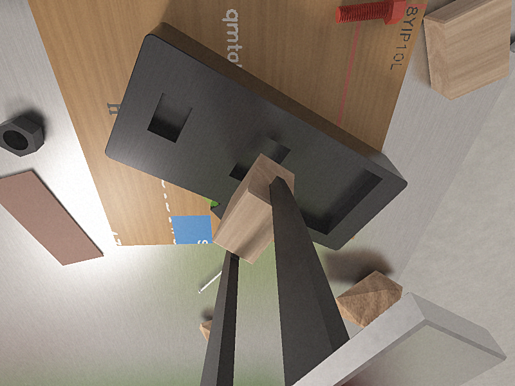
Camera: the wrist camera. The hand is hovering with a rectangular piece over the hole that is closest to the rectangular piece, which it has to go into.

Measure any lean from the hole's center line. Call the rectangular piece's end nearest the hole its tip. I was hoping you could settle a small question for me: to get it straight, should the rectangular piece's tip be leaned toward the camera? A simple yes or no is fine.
Yes

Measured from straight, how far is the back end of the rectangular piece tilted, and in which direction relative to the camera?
13°, toward the camera

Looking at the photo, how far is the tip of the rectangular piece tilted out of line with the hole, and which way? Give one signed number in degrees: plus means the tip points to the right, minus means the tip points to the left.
10°

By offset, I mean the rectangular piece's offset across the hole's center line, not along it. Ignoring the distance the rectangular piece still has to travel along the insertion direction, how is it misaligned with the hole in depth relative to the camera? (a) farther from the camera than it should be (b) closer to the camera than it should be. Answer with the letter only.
a

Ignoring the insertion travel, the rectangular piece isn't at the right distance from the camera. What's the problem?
It's too far from the camera.
